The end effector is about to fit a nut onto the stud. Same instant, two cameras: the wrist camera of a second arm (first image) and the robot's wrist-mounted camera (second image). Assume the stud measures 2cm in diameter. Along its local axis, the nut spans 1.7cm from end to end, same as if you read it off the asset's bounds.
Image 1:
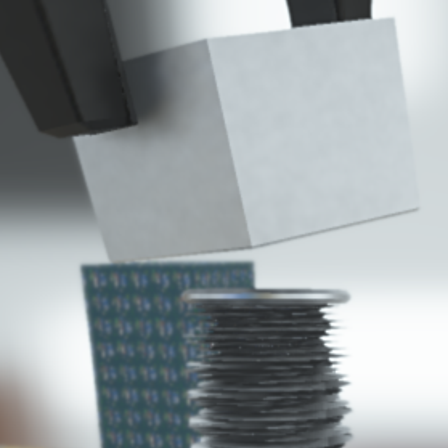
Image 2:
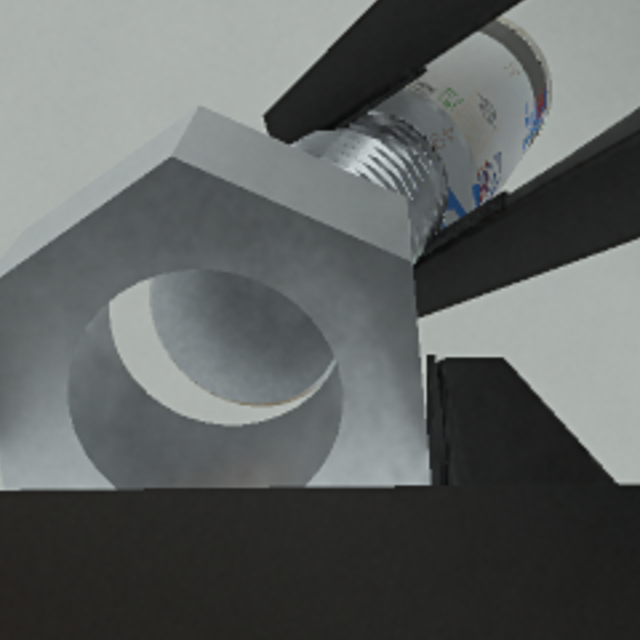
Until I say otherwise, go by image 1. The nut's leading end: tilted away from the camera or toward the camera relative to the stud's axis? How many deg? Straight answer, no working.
away, 10°
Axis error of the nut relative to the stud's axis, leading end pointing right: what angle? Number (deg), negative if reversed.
11
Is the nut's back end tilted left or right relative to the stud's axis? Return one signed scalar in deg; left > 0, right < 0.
11
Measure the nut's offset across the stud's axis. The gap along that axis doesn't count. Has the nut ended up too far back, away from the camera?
No
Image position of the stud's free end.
(267, 289)
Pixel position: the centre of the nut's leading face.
(272, 227)
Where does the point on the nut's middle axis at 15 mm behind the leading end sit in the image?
(242, 77)
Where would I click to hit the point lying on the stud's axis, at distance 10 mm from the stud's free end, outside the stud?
(264, 197)
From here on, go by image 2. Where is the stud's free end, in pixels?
(246, 310)
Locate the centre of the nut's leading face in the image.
(228, 316)
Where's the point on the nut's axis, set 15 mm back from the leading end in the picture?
(208, 388)
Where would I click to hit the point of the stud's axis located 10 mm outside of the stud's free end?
(206, 348)
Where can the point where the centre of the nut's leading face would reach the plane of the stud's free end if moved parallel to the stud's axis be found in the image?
(253, 292)
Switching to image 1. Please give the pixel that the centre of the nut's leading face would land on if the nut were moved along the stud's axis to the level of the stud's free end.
(274, 289)
